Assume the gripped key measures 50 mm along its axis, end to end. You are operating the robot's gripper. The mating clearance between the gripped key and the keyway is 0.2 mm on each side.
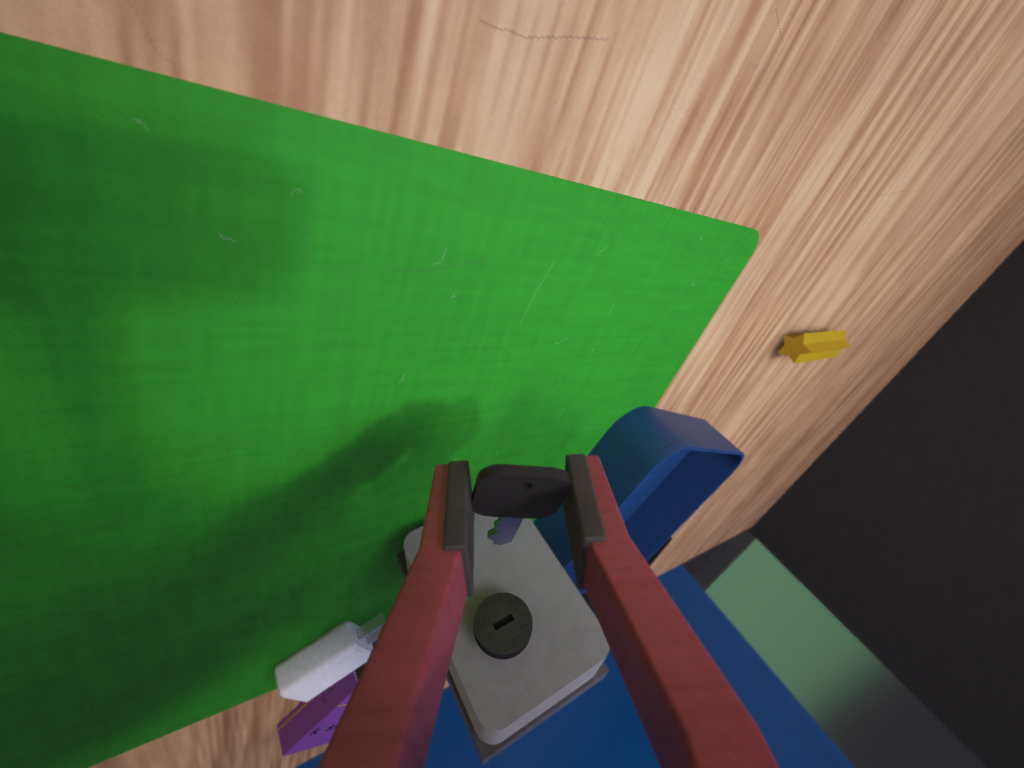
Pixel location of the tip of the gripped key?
(497,541)
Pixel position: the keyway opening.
(503,622)
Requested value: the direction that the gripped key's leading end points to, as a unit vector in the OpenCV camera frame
[-0.19, 0.63, 0.75]
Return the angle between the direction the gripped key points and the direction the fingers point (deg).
77
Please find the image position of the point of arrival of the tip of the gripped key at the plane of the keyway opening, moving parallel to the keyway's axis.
(490,607)
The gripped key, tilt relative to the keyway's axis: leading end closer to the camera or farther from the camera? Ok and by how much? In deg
6 degrees farther
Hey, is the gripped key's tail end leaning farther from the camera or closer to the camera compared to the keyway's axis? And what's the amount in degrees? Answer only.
6 degrees closer
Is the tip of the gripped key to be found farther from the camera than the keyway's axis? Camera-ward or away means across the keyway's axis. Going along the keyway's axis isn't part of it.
yes
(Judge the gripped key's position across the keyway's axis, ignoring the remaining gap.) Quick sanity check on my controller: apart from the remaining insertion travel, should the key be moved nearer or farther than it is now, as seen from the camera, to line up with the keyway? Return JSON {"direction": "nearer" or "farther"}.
{"direction": "nearer"}
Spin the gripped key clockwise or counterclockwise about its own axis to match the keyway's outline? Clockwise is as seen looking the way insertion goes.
counterclockwise
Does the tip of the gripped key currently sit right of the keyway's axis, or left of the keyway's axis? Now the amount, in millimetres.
6.2 mm left
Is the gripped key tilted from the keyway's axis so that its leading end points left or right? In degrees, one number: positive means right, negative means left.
-8
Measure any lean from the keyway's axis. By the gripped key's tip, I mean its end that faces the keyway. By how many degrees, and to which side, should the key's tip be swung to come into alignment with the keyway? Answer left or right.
8 degrees, right
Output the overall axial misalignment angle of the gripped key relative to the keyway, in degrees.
10
